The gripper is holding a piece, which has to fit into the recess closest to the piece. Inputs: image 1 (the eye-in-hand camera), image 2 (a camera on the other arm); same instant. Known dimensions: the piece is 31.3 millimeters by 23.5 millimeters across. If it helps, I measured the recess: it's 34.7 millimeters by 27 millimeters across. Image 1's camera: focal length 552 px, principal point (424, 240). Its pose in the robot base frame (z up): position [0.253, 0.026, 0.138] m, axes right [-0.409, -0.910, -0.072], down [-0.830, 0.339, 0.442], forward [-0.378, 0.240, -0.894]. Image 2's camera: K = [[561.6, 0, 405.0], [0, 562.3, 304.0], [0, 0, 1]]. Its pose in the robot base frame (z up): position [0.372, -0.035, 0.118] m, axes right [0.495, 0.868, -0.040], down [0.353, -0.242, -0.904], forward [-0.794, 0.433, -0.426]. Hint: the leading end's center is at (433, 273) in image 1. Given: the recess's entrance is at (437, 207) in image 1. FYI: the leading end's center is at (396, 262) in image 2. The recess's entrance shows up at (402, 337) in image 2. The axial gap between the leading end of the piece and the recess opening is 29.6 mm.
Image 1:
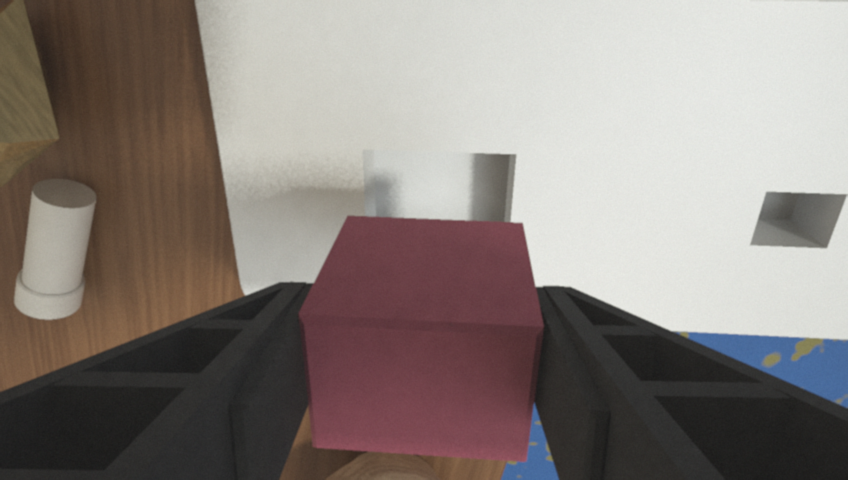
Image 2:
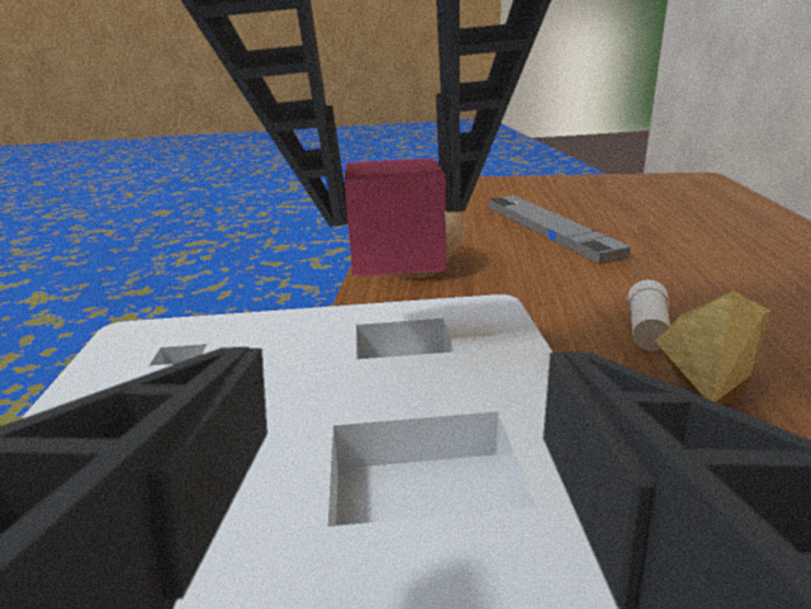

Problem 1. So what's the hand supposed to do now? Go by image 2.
It's lined up and straight, so slide it straight in.
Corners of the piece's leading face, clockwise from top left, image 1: (353, 218), (516, 224), (507, 325), (358, 317)
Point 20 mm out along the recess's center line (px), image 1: (432, 245)
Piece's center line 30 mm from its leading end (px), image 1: (420, 380)
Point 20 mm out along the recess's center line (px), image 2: (400, 288)
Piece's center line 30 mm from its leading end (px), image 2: (393, 176)
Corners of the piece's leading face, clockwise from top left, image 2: (354, 254), (434, 249), (442, 270), (355, 276)
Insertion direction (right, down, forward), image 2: [0.04, 0.90, 0.43]
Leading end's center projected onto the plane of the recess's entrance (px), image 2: (400, 336)
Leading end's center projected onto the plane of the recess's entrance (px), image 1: (440, 211)
